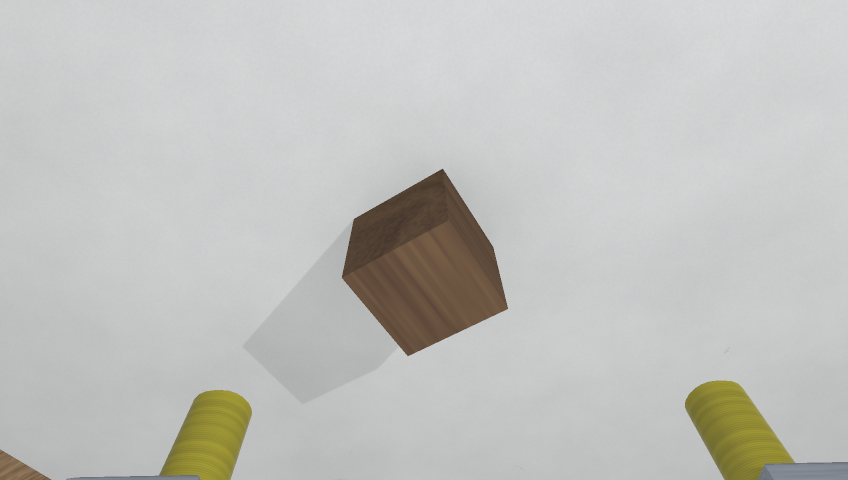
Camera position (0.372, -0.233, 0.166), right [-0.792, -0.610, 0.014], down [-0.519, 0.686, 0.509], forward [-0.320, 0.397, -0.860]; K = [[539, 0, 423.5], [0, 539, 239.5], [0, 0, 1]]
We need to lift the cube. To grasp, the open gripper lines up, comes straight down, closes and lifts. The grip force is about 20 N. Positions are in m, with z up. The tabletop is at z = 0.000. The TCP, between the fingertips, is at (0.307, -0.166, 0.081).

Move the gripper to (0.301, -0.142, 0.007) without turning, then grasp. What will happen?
It slips out as the fingers close.

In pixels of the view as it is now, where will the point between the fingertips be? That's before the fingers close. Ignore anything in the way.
(422, 290)
